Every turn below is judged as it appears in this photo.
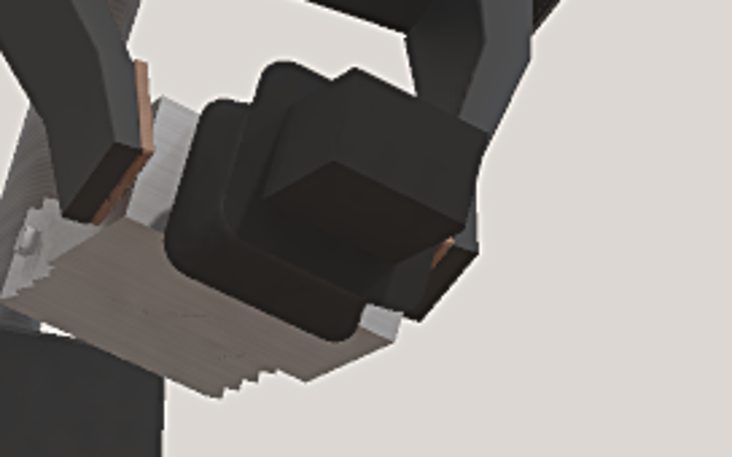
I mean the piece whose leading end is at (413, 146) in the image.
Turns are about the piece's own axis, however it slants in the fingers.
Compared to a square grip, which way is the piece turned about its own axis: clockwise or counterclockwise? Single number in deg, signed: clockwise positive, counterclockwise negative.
9

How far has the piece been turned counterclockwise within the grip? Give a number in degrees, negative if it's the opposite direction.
-9
